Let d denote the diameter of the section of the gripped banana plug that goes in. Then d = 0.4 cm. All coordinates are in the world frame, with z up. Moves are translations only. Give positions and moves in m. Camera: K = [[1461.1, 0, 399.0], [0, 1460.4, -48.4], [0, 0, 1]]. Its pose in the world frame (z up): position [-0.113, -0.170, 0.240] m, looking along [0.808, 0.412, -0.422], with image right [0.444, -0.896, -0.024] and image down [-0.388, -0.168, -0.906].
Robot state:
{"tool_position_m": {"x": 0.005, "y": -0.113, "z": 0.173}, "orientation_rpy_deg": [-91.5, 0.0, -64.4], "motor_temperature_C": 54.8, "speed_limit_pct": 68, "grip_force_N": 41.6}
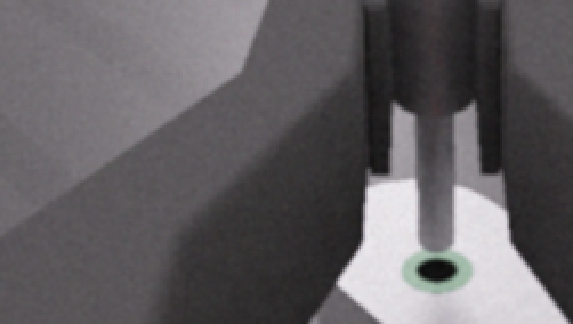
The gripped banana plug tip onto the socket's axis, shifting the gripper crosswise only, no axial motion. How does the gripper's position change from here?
{"x": 0.000, "y": 0.000, "z": 0.000}

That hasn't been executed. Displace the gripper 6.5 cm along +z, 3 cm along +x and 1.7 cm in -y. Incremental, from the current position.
{"x": 0.030, "y": -0.017, "z": 0.065}
